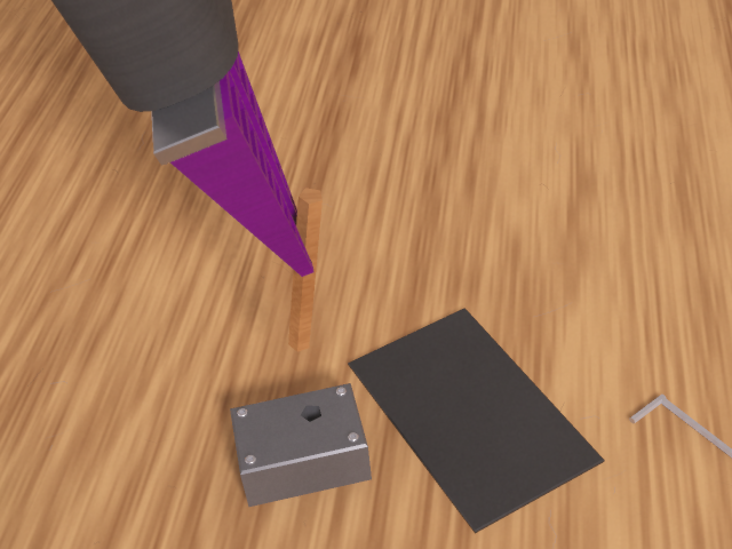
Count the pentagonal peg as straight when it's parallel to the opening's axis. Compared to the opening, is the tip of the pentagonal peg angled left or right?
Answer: Left.
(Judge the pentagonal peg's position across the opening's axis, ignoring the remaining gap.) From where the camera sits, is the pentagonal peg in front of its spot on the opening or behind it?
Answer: behind
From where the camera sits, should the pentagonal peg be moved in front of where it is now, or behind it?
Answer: in front
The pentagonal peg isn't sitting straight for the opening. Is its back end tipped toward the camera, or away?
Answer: Toward
